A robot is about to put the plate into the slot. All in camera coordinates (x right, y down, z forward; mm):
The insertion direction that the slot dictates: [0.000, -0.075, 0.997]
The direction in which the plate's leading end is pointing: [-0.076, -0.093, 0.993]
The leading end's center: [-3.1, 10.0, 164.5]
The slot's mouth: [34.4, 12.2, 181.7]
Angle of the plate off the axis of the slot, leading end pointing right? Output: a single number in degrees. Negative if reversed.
-4

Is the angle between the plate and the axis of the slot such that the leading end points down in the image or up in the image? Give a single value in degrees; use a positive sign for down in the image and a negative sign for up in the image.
-1

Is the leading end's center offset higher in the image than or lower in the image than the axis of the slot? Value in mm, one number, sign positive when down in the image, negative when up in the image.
-3.5

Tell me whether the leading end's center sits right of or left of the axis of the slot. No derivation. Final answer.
Left
